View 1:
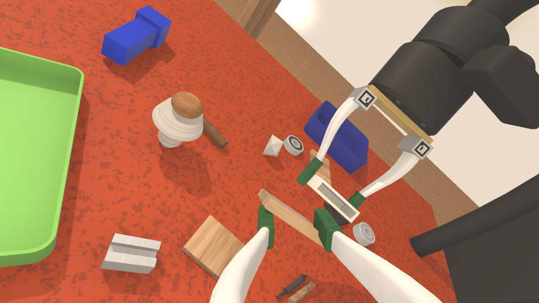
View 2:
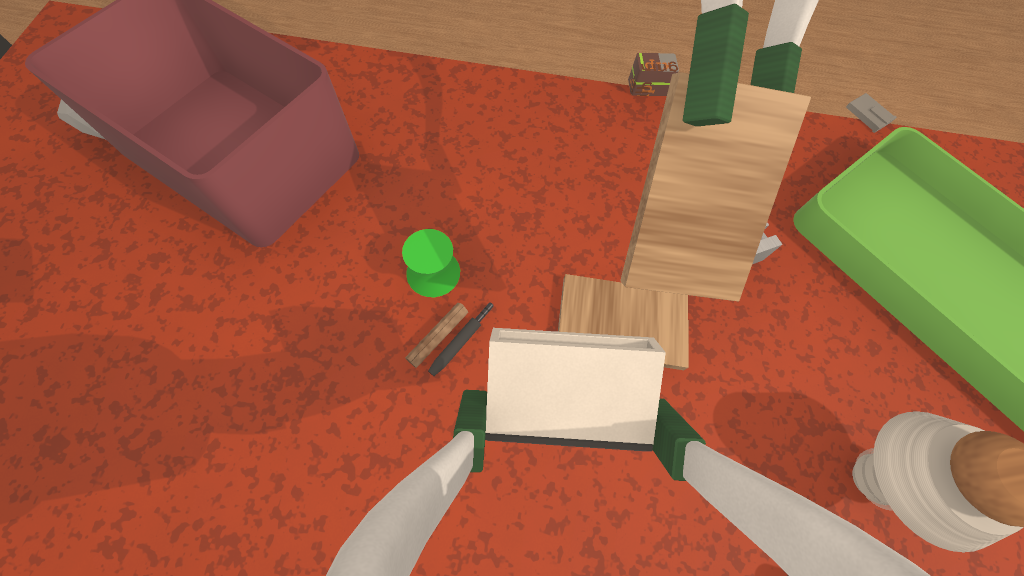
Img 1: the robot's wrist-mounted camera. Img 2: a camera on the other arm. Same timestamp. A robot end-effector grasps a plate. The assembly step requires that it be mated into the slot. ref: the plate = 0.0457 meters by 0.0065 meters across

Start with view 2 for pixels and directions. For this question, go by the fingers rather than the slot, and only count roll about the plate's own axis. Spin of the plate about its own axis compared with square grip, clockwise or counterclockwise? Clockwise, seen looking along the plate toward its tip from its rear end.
clockwise
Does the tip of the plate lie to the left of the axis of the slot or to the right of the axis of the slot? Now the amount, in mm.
right, 33 mm
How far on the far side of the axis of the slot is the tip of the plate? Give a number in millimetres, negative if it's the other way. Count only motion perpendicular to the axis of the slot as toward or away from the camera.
+46
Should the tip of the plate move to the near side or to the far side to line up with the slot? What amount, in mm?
near side, 46 mm
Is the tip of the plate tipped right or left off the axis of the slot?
left
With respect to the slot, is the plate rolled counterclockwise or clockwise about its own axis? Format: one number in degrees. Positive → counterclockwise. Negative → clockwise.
+7
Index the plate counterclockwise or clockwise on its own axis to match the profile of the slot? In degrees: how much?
clockwise, 7°
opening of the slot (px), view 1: [337, 201]
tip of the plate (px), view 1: [280, 205]
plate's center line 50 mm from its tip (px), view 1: [291, 217]
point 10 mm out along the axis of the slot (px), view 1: [341, 204]
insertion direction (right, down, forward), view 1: [-0.11, -0.10, 0.99]
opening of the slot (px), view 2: [575, 339]
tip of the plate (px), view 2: [679, 291]
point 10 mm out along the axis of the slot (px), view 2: [577, 308]
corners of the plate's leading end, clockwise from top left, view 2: [620, 281], [730, 295], [739, 301], [625, 287]
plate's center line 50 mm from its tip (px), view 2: [719, 158]
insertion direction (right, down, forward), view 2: [-0.05, 0.97, 0.23]
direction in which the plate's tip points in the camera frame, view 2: [-0.15, 0.93, 0.34]
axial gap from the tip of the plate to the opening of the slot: 9 mm
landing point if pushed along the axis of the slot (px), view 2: [676, 314]
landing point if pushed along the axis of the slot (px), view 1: [279, 202]
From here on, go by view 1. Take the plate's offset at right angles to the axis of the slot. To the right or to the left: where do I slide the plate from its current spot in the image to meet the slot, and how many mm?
To the right, 57 mm
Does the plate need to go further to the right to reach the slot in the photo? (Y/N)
Y
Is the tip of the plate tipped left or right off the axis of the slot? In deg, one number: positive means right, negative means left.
0
